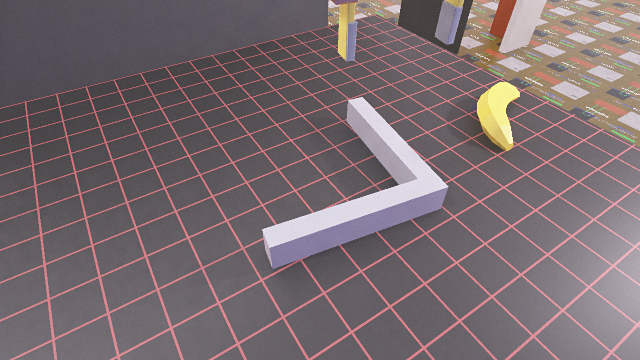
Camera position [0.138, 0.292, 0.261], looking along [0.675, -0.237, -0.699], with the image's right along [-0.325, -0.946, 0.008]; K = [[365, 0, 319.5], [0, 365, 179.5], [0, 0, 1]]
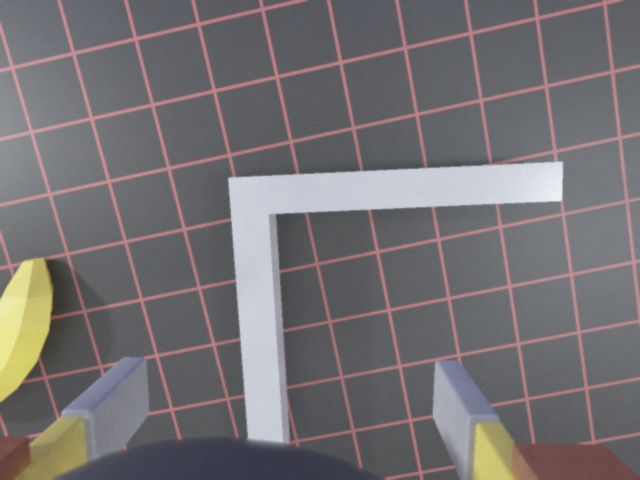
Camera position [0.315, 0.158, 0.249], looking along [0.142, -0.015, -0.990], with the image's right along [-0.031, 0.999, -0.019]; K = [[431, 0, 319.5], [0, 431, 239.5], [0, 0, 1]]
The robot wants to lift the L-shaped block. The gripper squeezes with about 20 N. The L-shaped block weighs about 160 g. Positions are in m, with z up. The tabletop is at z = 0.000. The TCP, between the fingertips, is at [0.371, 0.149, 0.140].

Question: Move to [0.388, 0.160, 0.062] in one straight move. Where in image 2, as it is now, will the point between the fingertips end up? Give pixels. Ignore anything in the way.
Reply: [327, 341]

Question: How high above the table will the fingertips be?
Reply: 0.062 m

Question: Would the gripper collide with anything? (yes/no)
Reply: no

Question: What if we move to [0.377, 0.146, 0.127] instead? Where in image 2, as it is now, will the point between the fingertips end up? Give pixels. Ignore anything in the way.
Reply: [282, 384]

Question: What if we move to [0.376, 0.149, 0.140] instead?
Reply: [289, 404]

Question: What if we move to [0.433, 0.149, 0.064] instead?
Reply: [301, 435]

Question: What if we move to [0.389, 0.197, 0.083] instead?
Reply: [419, 366]

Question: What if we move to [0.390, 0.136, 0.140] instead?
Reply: [242, 448]

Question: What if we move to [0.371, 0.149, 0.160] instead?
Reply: [282, 430]
